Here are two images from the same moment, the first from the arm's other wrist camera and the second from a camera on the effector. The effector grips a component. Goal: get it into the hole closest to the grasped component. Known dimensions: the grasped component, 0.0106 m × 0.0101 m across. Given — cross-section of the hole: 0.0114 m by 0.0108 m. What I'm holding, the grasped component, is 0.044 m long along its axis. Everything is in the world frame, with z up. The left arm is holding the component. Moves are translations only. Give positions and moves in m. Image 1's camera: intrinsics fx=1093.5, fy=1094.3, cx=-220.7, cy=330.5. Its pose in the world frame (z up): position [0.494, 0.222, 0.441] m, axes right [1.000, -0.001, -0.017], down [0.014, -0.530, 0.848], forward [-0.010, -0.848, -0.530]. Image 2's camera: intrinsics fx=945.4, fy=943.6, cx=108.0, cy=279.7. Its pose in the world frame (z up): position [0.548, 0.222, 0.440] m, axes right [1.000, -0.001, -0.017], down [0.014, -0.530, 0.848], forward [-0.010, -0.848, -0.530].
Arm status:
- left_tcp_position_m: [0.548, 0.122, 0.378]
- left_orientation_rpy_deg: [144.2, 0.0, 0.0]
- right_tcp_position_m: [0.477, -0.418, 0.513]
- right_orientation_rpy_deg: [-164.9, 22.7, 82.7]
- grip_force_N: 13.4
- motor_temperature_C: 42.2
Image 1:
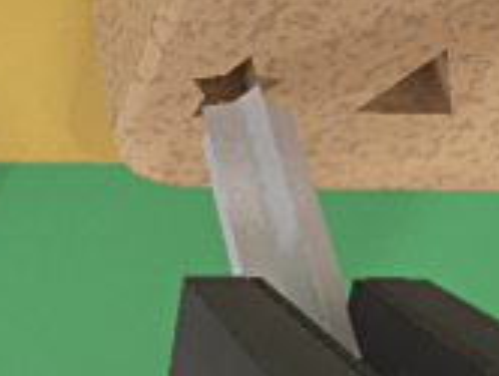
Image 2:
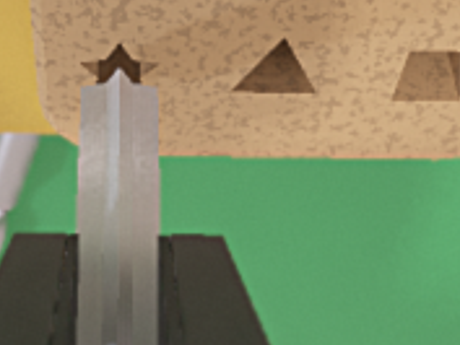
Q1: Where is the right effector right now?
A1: [0.477, -0.418, 0.513]
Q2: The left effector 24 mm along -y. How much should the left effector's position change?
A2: [0.000, -0.024, 0.000]
